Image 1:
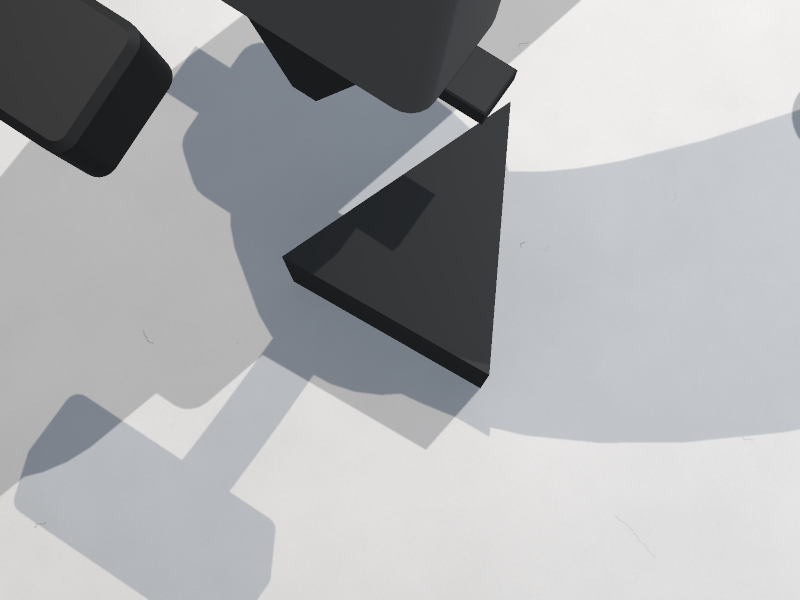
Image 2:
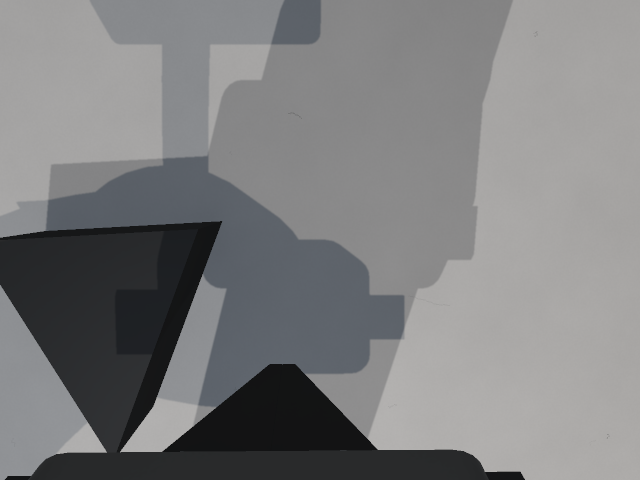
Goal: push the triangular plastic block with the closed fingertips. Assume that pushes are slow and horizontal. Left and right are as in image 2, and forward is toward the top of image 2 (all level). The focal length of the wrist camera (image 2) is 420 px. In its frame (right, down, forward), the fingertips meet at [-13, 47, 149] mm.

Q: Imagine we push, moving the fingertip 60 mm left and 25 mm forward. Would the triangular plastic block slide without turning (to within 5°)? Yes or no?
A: Yes

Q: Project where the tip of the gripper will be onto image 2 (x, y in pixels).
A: [106, 304]

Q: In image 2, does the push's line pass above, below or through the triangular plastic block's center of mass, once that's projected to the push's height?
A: Through it

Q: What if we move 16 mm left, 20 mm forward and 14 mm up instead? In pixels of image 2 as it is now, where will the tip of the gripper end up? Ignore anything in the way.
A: [228, 332]

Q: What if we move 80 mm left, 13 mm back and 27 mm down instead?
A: [96, 375]
